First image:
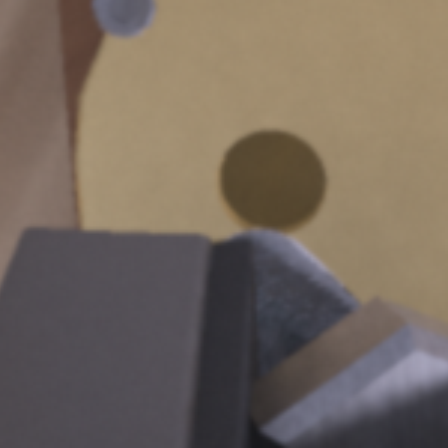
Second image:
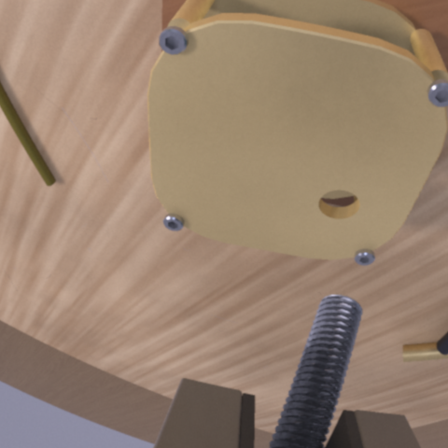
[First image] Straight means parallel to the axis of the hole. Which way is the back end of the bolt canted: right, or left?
It's canted right.

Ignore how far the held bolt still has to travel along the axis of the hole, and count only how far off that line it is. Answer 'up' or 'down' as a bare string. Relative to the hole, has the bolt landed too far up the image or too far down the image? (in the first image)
down

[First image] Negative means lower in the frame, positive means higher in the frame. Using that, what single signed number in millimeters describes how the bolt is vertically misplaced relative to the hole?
-2.8 mm
